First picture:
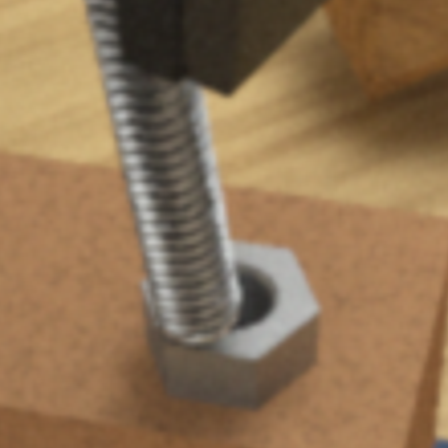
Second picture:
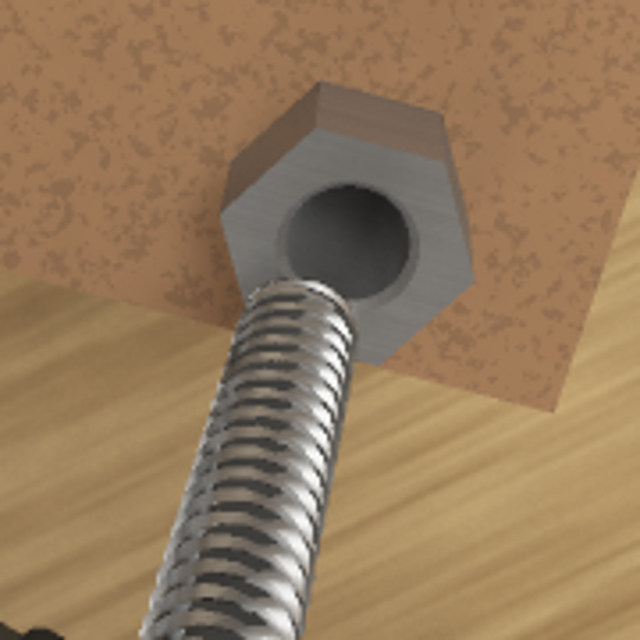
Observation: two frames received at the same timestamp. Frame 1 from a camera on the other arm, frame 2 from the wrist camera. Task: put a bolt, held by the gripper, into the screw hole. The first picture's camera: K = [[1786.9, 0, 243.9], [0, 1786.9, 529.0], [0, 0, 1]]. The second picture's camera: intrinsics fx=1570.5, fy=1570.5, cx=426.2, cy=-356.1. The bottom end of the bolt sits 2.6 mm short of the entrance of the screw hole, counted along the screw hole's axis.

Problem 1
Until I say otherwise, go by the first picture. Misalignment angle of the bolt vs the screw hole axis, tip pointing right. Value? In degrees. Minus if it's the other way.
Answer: 6.1

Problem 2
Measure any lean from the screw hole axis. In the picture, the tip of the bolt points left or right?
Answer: right

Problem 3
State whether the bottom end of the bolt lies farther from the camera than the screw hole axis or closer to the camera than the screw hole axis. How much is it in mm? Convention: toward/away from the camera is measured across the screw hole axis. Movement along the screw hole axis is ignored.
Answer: Closer, 5.3 mm

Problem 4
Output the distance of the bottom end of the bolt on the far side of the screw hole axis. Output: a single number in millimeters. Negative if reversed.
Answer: -5.3

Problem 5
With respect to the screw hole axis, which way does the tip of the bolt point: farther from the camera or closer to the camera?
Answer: Farther

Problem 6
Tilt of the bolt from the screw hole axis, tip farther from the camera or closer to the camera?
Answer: Farther

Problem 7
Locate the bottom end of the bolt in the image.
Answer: (198, 312)

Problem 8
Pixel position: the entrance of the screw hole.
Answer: (229, 296)

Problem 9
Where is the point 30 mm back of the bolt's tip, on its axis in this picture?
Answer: (158, 115)

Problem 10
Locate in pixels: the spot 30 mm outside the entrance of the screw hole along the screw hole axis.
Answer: (224, 86)

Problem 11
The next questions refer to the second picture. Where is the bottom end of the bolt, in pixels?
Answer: (300, 326)

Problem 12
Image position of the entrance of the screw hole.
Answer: (347, 248)

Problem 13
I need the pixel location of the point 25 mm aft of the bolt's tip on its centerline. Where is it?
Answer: (236, 577)

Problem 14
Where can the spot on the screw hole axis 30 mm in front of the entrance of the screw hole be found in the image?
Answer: (335, 508)

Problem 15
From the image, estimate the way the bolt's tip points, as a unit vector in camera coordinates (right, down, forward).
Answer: [0.09, -0.23, 0.97]

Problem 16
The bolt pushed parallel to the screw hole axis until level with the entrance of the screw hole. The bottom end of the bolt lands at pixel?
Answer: (302, 308)

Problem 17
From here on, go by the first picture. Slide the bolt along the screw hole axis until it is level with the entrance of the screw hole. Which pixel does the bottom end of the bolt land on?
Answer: (199, 328)

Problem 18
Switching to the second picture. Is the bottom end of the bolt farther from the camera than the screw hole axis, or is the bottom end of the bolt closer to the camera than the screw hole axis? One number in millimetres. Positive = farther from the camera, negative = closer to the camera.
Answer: 5.5

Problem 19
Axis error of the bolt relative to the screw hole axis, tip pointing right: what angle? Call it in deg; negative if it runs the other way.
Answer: 5.9

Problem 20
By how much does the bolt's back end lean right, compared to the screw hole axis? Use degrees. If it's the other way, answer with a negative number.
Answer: -5.9
